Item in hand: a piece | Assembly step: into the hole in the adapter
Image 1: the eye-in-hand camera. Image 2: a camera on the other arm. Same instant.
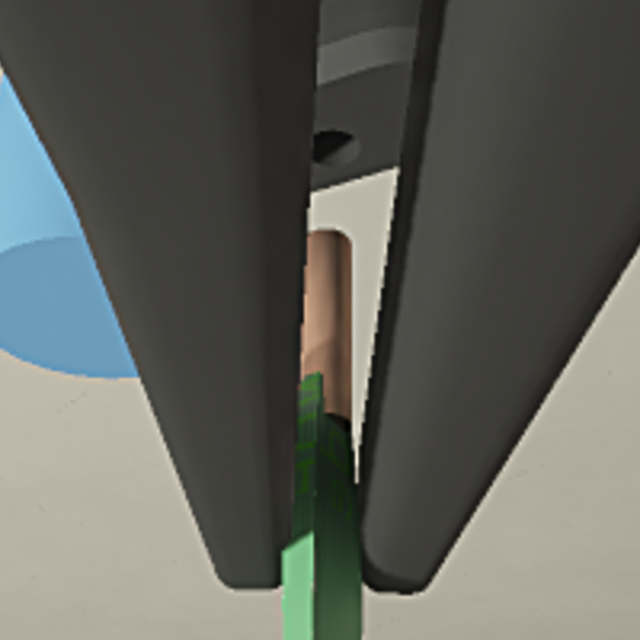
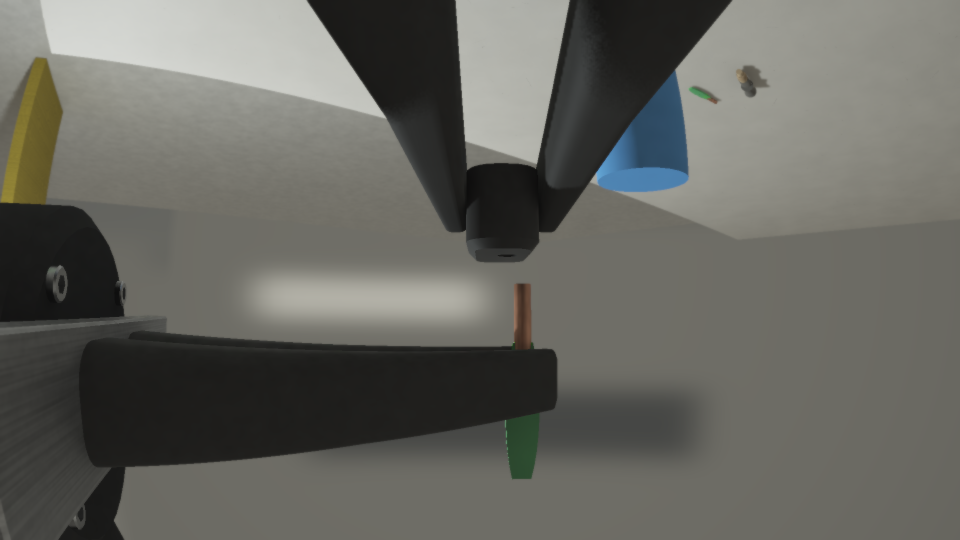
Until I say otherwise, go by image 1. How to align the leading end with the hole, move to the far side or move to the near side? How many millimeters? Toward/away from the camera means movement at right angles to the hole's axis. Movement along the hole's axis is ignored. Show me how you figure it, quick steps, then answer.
Image 1: leading end at (326, 242), hole at (332, 148)
Image 2: leading end at (522, 284), hole at (507, 255)
Let g be the gap along the axis, d the offset away from image 1's camera, and s the offset to the right in image 1
s ≈ -0.4 mm
In image 1 it looks 6.9 mm out along the axis: 0.77 g + 0.64 d = 6.9
In image 2 it looks 3.2 mm across the axis (right is positive): 0.87 d + 0.5 s = 3.2
Solving: g = 5.7 mm, d = 3.9 mm
Answer: near side, 3.9 mm
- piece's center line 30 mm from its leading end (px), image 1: (323, 625)
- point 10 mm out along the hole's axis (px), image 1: (331, 258)
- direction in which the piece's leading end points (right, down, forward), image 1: [0.01, -0.94, 0.34]
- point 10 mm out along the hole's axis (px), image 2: (507, 303)
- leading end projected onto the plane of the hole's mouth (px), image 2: (522, 256)
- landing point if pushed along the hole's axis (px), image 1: (327, 180)
